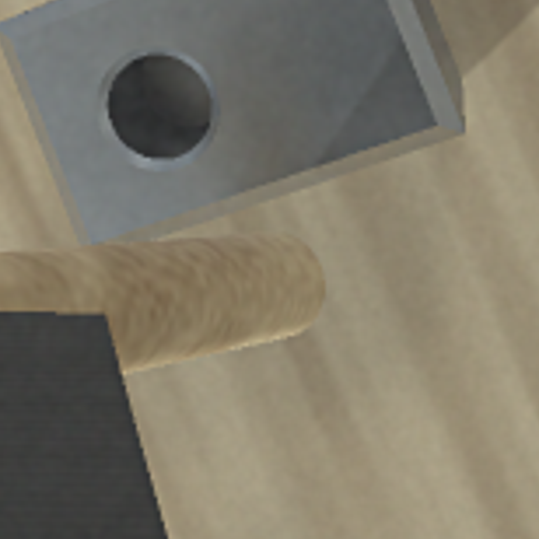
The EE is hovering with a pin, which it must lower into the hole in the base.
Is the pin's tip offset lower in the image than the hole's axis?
yes
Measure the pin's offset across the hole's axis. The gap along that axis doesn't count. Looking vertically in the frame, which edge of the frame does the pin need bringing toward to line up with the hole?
The top edge
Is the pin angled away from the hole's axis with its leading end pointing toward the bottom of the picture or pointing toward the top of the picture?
down
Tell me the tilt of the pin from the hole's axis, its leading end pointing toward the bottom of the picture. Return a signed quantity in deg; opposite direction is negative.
12
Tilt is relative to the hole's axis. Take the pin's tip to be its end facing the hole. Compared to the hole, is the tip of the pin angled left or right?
Right.
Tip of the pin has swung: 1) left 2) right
2
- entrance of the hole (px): (157, 108)
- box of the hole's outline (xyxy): [105, 55, 210, 161]
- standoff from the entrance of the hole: 4.5 mm
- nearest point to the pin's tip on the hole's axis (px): (145, 119)
